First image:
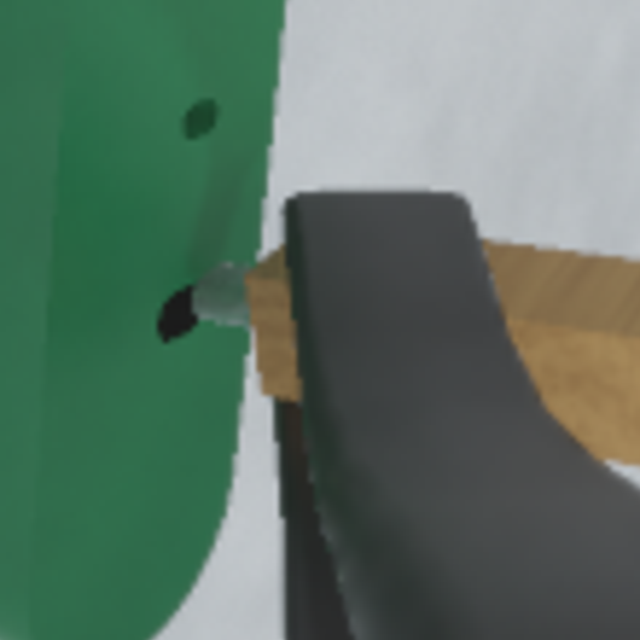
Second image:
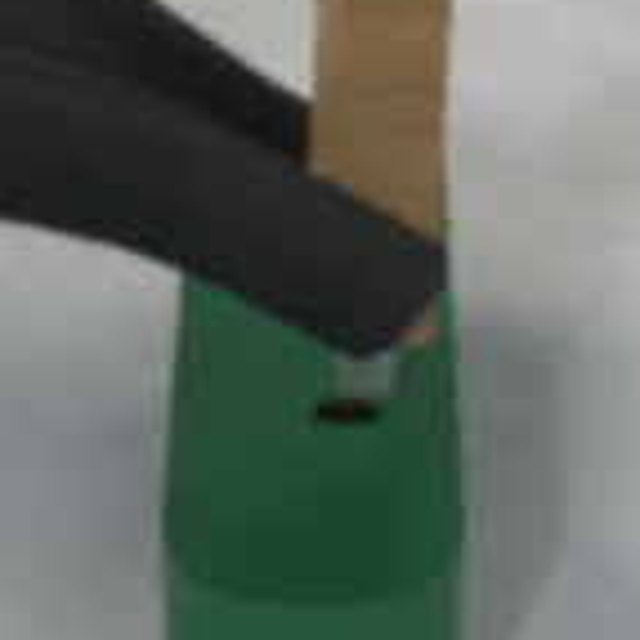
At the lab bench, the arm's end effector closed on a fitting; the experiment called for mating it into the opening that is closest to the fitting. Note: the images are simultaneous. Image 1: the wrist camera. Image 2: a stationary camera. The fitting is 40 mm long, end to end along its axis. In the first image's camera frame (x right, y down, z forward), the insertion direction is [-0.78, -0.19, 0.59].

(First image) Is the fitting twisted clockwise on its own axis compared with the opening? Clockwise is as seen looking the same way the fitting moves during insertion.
No
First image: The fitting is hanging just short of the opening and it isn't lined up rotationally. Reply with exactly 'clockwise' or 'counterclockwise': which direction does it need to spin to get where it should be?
clockwise
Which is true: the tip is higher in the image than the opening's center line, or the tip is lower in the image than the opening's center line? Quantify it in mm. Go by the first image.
2.3 mm higher
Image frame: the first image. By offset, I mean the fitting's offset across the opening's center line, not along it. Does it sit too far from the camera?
Yes.
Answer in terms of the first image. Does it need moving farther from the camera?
No.
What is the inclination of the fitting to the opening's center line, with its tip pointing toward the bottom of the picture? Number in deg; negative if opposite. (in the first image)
+7.7
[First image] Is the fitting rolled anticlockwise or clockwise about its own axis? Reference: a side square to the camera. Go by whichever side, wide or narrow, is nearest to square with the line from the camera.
Anticlockwise
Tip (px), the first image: x=210, y=290
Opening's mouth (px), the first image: x=182, y=312
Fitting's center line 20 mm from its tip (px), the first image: x=455, y=332
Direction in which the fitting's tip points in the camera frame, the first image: [-0.81, -0.06, 0.59]
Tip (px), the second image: x=364, y=390
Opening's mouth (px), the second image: x=346, y=412
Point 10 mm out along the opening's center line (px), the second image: x=347, y=316
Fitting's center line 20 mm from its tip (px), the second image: x=374, y=183
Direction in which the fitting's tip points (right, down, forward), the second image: [-0.03, 0.91, 0.42]
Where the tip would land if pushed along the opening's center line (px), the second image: x=364, y=402
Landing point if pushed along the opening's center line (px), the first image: x=197, y=285
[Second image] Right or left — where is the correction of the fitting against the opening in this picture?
Left
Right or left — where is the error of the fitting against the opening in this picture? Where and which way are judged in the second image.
Right
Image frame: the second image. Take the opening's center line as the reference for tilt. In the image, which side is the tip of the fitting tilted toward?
Left
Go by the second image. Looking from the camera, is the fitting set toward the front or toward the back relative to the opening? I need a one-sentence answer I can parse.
It is set toward the back.
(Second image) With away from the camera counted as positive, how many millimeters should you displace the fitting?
-1.8 mm
